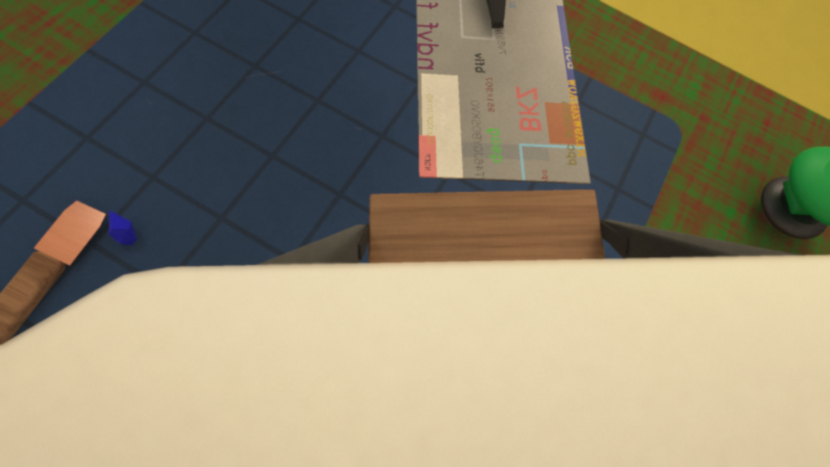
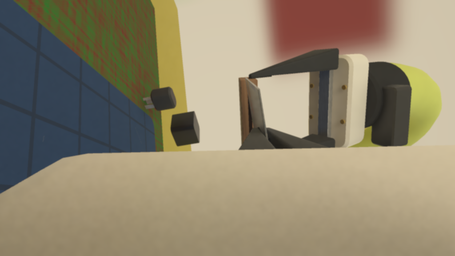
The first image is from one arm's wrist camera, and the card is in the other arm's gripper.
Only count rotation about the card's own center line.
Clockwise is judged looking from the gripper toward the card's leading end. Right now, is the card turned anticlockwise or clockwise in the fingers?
Anticlockwise
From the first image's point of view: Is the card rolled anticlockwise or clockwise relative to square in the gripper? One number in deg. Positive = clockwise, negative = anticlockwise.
+9
